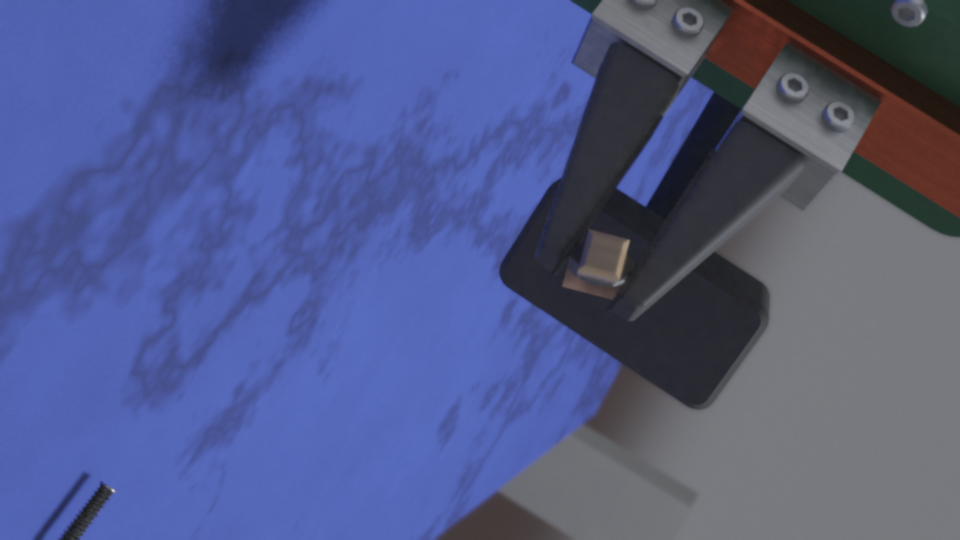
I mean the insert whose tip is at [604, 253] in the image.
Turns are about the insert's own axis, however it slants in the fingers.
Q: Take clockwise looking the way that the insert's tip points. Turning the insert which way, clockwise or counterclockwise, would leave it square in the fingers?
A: Counterclockwise
